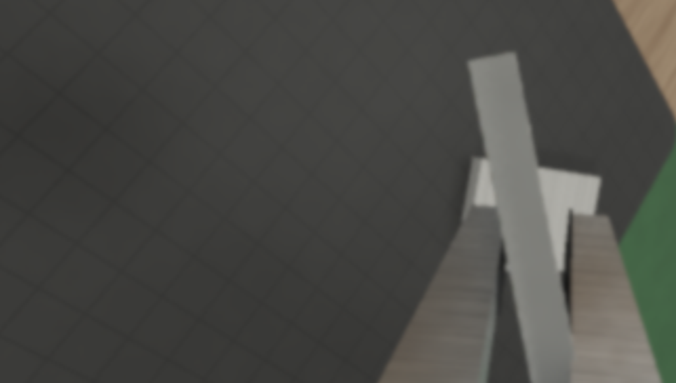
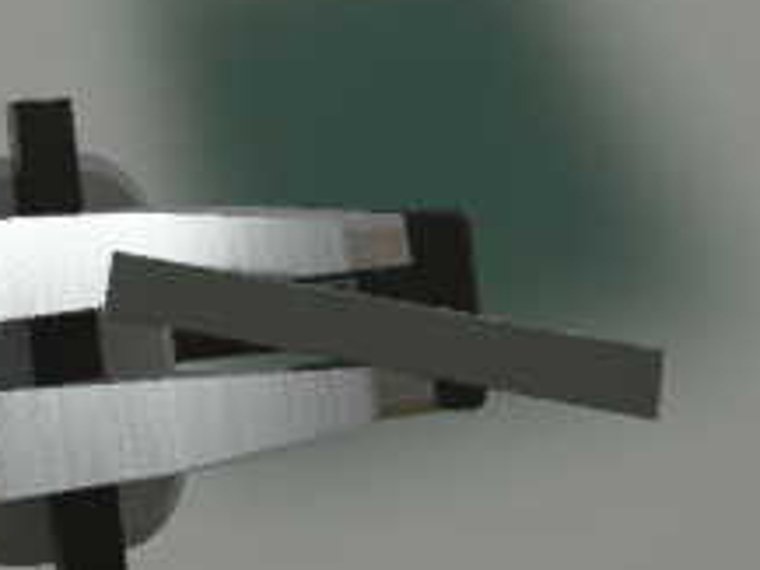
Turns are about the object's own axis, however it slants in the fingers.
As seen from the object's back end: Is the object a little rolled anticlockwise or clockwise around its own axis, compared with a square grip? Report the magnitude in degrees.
16.3 degrees anticlockwise
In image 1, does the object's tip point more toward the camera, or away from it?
Away
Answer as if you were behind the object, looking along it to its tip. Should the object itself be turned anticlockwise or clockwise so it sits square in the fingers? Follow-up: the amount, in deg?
16.3 degrees clockwise
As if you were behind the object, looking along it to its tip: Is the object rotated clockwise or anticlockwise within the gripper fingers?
Anticlockwise
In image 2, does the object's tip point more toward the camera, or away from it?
Toward
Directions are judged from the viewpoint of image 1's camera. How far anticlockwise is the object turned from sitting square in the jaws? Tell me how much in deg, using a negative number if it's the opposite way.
16.3
